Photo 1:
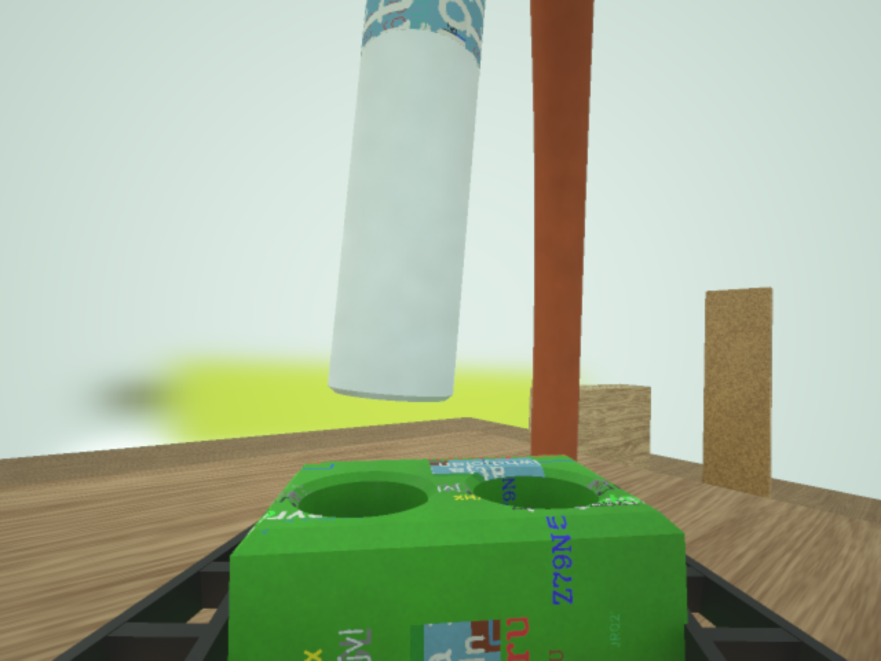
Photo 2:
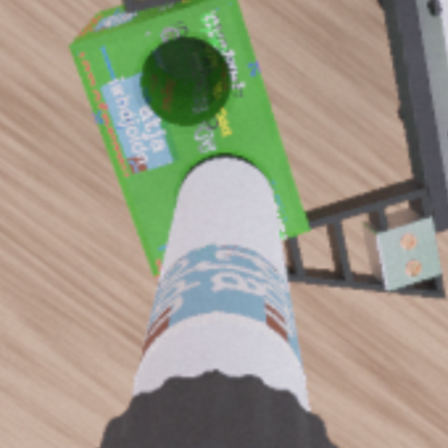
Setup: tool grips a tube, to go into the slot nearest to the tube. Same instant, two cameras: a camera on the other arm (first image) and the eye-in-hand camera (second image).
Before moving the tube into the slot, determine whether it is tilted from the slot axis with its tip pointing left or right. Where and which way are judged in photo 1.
left

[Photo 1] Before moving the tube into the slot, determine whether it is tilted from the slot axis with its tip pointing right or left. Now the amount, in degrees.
left, 5°

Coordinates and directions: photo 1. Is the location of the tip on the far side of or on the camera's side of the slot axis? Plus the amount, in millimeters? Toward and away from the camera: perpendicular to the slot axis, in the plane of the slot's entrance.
camera's side, 1.5 mm

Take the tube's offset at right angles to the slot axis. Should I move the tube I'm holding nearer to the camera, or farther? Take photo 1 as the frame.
I should move it farther.

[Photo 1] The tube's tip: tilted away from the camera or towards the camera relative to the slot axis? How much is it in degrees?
0°
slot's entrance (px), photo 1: (364, 490)
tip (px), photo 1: (390, 395)
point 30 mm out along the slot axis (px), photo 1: (365, 317)
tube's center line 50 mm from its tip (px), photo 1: (416, 116)
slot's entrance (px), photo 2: (224, 197)
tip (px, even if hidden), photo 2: (225, 204)
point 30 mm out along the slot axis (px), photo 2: (228, 248)
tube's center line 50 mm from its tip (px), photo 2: (223, 289)
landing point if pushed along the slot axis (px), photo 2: (224, 179)
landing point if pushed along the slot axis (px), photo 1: (390, 492)

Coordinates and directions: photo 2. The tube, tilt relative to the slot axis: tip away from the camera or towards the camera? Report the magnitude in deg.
away, 5°

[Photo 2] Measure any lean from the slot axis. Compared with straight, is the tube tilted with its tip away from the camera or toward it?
It's tilted with its tip away from the camera.

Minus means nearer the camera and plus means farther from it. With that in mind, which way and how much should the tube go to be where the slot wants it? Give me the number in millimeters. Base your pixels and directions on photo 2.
+4.6 mm

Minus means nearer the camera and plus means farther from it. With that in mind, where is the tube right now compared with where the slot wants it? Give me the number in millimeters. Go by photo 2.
-4.6 mm
